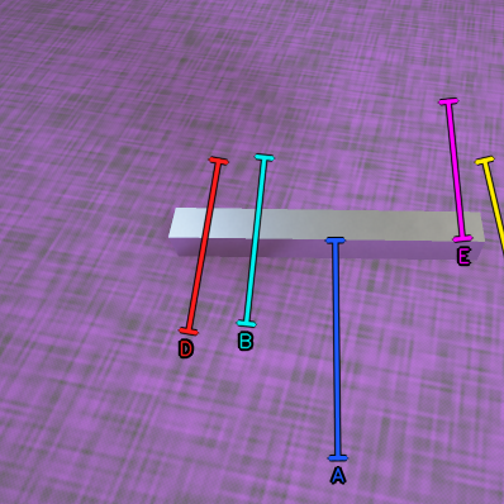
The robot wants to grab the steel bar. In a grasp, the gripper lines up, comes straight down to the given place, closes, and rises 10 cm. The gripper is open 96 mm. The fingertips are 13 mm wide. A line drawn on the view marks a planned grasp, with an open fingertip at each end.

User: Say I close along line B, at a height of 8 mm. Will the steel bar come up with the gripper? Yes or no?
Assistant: Yes
